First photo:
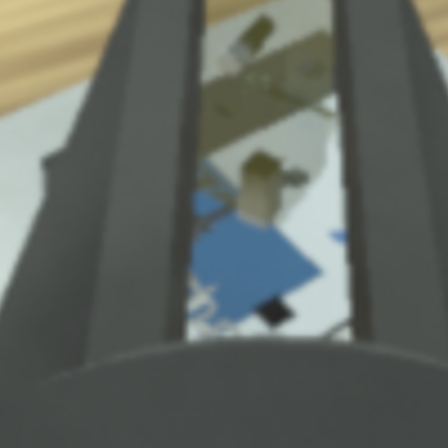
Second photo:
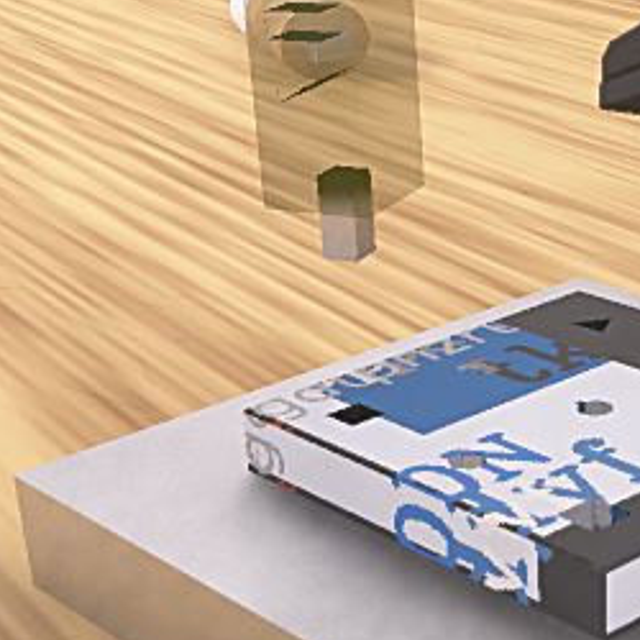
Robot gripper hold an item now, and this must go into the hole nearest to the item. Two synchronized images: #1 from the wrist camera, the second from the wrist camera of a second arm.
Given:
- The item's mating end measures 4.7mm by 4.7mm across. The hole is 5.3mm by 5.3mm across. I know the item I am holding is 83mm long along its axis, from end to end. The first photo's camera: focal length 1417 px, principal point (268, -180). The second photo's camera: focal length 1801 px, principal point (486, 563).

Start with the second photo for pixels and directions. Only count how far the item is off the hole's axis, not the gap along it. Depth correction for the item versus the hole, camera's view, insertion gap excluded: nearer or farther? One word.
nearer

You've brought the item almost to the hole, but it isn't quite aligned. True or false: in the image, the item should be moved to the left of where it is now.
True
